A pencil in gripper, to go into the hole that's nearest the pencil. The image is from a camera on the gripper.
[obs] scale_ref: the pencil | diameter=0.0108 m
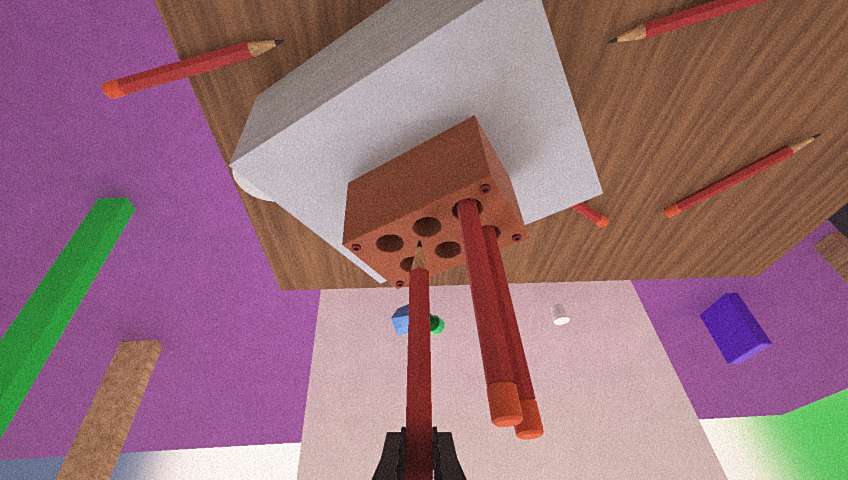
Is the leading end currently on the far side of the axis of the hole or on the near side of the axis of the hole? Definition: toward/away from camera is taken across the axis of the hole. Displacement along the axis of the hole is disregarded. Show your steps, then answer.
Leading end at [419, 240], hole at [427, 227]
Gap along the axis ≈ 5.4 mm
Pushed straight in, it lands at [418, 233]
Its miss has a component of 5.0 px to the far side
Scale that way ≈ 1.23 px/mm
Offset = 5.0 / 1.23 = 4.1 mm
Final answer: Far side

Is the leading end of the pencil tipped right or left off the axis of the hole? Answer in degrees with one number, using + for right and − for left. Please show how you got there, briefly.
Leading end at [419, 240]
50 mm back along its center line: [419, 322]
If it were straight, that would be at [425, 325]
The difference has a component of 5.9 px left
At about 2.24 px/mm, that's 5.9 / 2.24 = 2.6 mm
Its tail end leans asin(2.6 / 50) = 3° that way, so its leading end points right
Final answer: 3

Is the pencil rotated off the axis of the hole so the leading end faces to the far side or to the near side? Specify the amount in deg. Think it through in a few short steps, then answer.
If it were straight, the pencil would be seen about 50° from end-on
It's seen about 47° from end-on
Its tail end leans 50 - 47 = 3° to the near side, so its leading end points to the far side
Final answer: Far side, 3 degrees

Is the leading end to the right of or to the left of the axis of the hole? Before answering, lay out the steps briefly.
Leading end at [419, 240], hole at [427, 227]
Gap along the axis ≈ 5.4 mm
Pushed straight in, it lands at [418, 233]
Its miss has a component of 8.7 px left
Scale that way ≈ 1.86 px/mm
Offset = 8.7 / 1.86 = 4.7 mm
Final answer: Left
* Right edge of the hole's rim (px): [441, 226]
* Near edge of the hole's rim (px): [426, 217]
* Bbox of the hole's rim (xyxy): [412, 217, 441, 237]
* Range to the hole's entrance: 20.7 cm
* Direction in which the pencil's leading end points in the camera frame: [-0.01, -0.73, 0.69]
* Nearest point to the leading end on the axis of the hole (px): [427, 235]
